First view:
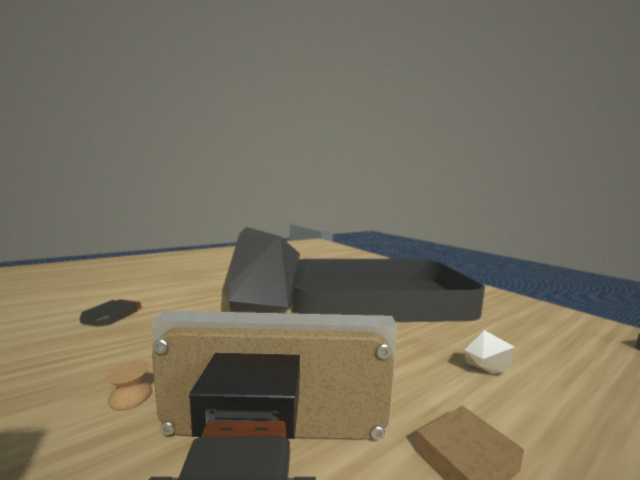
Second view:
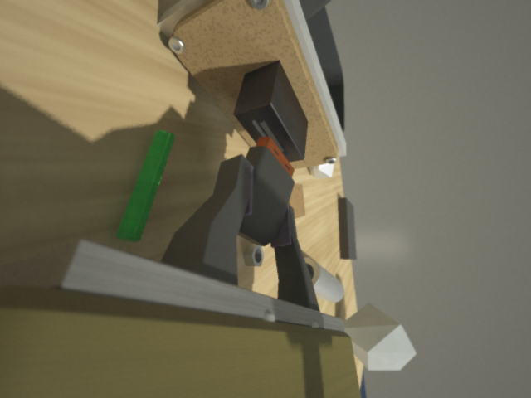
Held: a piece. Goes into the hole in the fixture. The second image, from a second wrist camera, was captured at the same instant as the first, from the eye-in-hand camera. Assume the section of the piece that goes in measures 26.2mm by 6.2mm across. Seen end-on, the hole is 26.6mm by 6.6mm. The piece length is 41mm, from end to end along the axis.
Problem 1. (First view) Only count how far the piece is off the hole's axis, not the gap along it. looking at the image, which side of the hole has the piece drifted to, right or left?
right

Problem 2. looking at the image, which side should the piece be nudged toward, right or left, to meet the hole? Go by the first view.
left

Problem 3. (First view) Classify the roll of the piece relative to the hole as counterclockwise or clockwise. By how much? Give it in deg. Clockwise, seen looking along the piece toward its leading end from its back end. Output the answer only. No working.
Counterclockwise, 1 deg

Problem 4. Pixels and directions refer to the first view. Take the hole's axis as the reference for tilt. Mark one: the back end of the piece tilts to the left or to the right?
right

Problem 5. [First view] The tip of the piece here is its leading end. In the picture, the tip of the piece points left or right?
left

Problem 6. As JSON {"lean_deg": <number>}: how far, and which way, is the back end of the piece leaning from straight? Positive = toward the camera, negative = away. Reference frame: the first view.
{"lean_deg": -10}

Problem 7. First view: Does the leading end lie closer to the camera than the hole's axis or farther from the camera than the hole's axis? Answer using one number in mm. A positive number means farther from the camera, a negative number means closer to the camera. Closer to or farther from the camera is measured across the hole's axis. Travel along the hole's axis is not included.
-3.4

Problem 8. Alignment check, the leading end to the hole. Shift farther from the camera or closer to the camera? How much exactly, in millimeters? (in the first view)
Farther, 3.4 mm
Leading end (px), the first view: [246, 427]
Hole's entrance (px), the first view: [242, 417]
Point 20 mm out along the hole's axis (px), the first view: [224, 471]
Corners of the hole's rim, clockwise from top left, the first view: [205, 408], [279, 410], [279, 426], [206, 424]
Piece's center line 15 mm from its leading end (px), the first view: [235, 477]
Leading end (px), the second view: [277, 154]
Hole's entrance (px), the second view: [271, 139]
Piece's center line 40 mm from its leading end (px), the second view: [249, 237]
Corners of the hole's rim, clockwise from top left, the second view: [251, 121], [264, 117], [289, 155], [277, 157]
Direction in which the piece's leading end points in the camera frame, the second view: [0.31, -0.89, 0.33]
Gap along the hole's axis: 6.8 mm
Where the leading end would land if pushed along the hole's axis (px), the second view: [279, 143]
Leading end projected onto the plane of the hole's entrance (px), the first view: [251, 411]

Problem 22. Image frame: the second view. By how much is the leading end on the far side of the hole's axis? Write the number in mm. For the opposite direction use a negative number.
+1.5

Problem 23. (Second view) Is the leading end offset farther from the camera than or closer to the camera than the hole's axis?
Farther
